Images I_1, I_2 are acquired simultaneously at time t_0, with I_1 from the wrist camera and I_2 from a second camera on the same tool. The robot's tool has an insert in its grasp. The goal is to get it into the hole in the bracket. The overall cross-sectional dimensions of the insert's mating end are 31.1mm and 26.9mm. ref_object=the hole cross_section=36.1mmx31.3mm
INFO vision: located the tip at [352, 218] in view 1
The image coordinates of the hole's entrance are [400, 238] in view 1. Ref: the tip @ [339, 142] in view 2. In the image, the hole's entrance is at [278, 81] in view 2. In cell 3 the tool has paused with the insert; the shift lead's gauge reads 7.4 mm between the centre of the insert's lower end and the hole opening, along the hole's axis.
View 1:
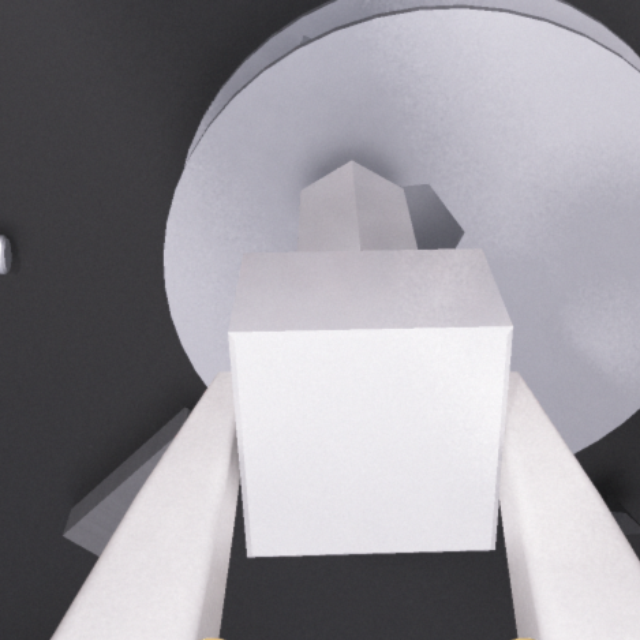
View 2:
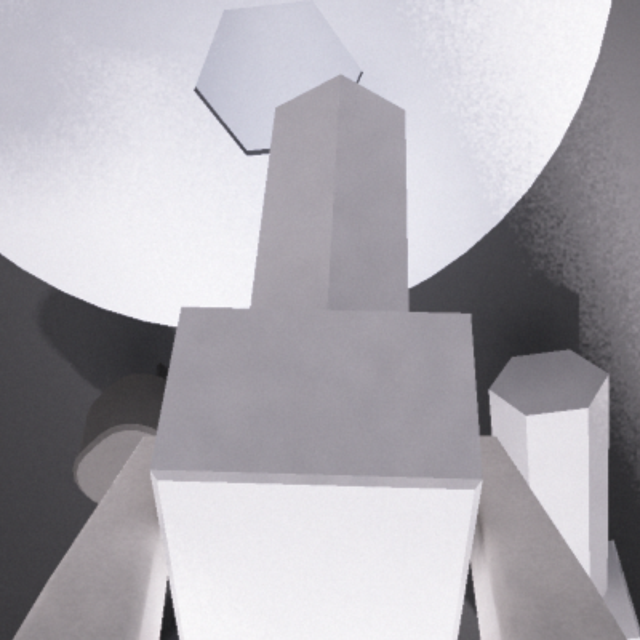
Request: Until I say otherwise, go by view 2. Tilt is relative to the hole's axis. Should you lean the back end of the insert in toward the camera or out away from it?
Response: toward
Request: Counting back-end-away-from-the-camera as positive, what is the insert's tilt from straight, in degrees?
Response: 9 degrees
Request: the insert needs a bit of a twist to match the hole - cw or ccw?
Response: cw
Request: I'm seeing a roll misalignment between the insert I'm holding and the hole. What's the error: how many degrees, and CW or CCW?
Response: 24° CCW
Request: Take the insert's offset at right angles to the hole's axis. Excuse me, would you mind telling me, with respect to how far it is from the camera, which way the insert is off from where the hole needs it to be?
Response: Too far from the camera
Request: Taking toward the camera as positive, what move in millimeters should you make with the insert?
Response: 9.8 mm
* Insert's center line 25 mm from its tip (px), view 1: [355, 252]
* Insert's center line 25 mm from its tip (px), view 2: [336, 212]
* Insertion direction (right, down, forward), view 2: [0.00, -0.64, 0.77]
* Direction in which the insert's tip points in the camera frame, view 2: [0.04, -0.75, 0.66]
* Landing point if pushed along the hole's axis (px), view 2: [339, 128]
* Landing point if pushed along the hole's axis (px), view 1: [352, 205]
